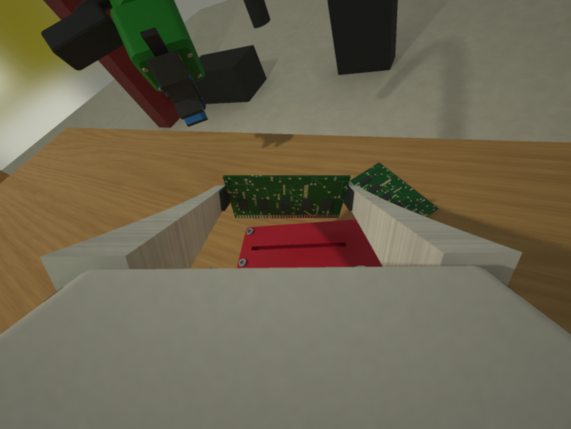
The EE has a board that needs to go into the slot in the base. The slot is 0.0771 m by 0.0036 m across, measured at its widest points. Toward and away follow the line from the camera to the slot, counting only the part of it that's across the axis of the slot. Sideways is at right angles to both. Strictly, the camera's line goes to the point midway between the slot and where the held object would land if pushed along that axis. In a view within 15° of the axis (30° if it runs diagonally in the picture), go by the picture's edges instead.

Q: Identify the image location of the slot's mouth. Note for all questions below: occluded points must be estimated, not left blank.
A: (295, 246)
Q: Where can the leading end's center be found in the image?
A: (287, 217)
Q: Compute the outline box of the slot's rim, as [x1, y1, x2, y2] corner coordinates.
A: [251, 242, 346, 250]
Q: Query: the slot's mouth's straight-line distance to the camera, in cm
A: 18.0 cm
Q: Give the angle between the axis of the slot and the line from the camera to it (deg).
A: 31°
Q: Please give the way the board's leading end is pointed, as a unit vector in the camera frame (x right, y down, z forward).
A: [-0.02, 0.61, 0.79]
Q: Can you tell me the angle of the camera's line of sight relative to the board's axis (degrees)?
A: 37°
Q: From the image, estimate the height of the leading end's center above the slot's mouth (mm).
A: 23.3 mm
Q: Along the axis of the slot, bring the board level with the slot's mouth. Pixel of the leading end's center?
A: (296, 232)
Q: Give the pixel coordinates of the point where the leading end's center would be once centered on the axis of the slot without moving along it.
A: (285, 232)
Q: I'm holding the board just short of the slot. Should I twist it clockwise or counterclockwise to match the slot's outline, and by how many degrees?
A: Clockwise, 8 degrees.
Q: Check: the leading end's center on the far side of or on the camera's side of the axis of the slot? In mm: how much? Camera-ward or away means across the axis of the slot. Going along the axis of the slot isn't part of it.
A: far side, 10.2 mm
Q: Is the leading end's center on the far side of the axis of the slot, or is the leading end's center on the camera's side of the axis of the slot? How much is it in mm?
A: far side, 10.2 mm
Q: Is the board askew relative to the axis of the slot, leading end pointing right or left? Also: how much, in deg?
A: left, 18°
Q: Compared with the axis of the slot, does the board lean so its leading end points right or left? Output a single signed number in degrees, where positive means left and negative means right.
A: +18
